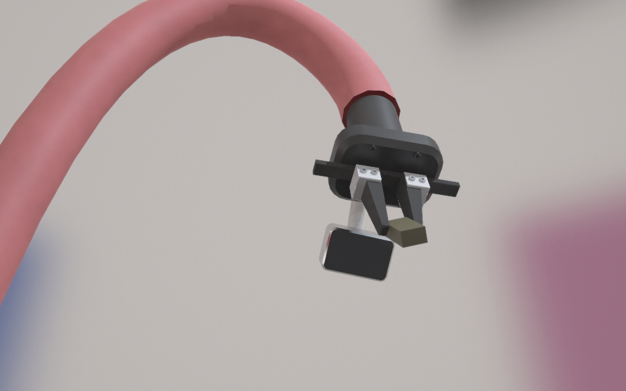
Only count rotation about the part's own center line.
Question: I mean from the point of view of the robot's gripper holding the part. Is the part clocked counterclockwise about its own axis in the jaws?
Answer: No
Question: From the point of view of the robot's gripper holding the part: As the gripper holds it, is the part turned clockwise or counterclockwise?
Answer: Clockwise
